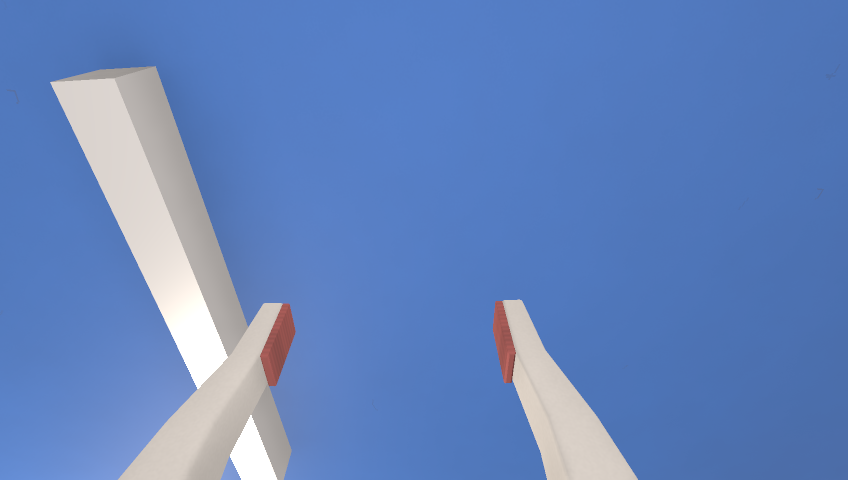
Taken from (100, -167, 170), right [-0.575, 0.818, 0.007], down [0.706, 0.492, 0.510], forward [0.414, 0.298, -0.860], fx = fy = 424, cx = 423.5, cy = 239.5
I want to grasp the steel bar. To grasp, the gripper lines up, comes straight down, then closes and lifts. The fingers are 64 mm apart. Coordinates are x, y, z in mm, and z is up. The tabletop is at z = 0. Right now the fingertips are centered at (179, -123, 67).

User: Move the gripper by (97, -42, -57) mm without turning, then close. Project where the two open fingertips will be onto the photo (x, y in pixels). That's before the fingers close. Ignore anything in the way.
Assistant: (158, 327) and (286, 326)

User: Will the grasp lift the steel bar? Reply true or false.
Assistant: true

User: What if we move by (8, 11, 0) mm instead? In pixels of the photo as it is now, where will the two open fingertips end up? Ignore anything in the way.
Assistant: (313, 348) and (503, 345)

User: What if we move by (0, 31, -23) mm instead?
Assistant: (381, 312) and (546, 310)

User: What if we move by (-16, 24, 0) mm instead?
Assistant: (384, 318) and (584, 316)

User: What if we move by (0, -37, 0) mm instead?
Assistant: (178, 262) and (396, 259)
